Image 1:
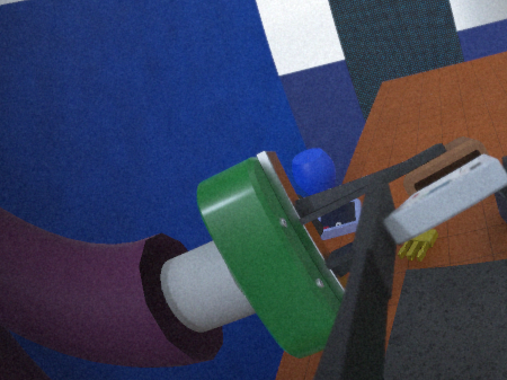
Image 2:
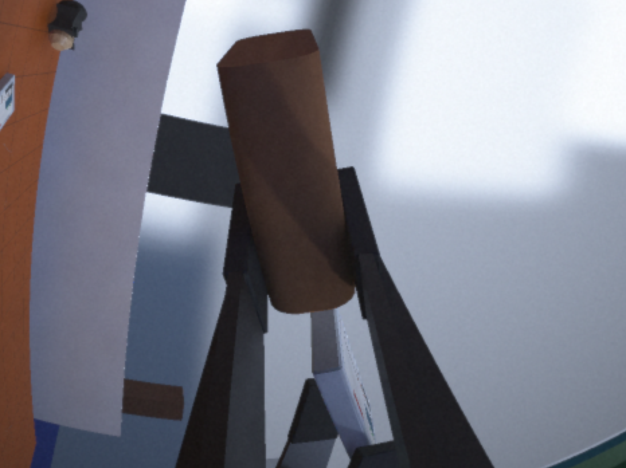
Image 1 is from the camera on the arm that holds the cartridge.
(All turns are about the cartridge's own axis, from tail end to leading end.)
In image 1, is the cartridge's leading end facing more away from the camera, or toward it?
away

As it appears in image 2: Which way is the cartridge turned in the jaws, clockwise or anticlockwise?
clockwise

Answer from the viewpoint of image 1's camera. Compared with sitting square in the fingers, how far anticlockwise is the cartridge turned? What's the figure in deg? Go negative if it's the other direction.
22

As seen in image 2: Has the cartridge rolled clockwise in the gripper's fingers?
yes

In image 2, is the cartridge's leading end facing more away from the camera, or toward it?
toward

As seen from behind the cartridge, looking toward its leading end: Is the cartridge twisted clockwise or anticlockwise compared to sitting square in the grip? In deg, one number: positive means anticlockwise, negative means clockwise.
22
